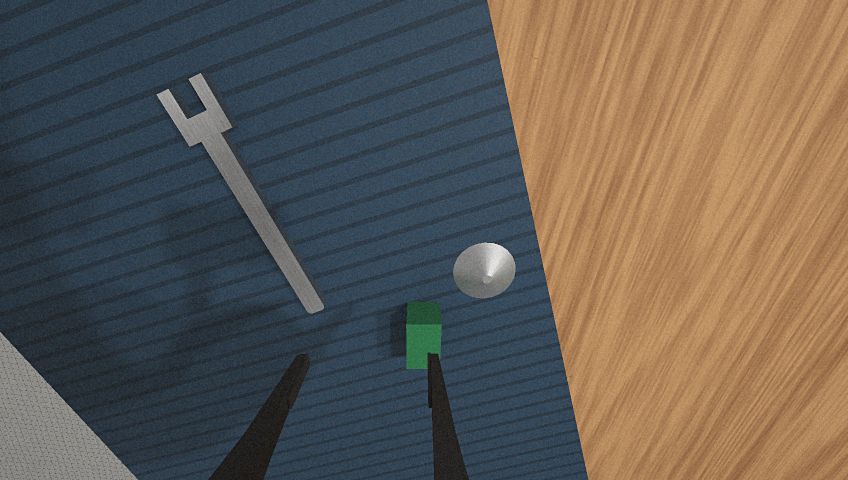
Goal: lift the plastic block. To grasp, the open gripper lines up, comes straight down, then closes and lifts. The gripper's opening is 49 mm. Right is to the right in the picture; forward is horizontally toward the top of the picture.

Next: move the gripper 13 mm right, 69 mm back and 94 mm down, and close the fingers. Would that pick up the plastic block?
Yes
